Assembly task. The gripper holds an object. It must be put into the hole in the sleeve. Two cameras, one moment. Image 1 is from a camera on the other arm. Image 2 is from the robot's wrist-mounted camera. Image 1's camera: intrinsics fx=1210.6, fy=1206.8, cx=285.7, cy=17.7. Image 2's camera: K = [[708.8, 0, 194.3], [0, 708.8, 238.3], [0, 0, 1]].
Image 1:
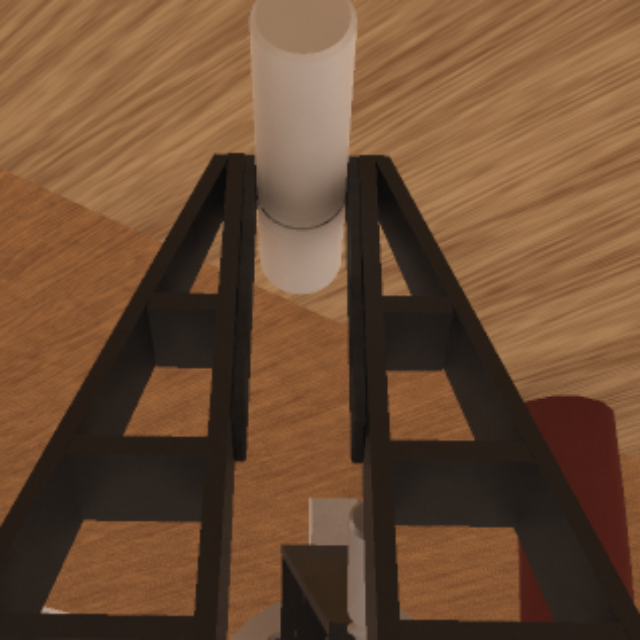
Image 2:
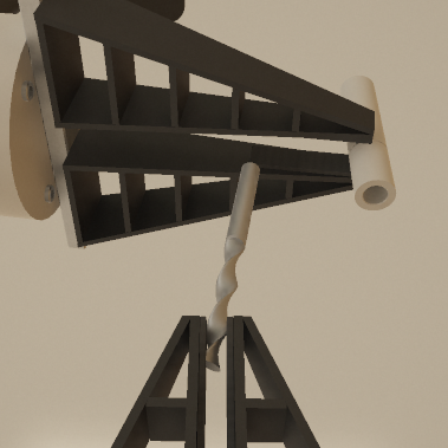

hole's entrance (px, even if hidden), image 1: [300, 256]
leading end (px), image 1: [369, 518]
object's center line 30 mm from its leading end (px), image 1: [364, 620]
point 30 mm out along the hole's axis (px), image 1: [299, 357]
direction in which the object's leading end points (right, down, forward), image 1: [-0.03, -0.71, -0.70]
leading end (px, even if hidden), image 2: [250, 168]
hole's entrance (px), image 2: [375, 195]
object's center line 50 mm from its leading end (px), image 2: [217, 329]
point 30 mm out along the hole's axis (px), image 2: [391, 288]
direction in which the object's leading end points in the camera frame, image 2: [0.18, -0.67, 0.72]
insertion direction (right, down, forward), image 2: [0.07, -0.70, 0.71]
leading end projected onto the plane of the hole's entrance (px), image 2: [250, 167]
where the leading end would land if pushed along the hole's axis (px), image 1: [369, 517]
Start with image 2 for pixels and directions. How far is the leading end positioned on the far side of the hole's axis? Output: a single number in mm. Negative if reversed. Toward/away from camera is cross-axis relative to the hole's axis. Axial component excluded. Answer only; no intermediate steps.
-12
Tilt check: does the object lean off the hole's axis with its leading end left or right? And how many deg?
right, 6°
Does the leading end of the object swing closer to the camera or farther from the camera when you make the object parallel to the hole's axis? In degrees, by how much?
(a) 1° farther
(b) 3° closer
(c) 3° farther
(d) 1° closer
b
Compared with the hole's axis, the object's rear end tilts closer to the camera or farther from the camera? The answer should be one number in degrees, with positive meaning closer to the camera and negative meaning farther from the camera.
+3
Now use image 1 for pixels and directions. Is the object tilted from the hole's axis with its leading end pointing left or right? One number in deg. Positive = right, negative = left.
-2
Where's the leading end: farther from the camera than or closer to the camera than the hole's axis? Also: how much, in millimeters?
closer, 30 mm
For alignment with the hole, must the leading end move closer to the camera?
no
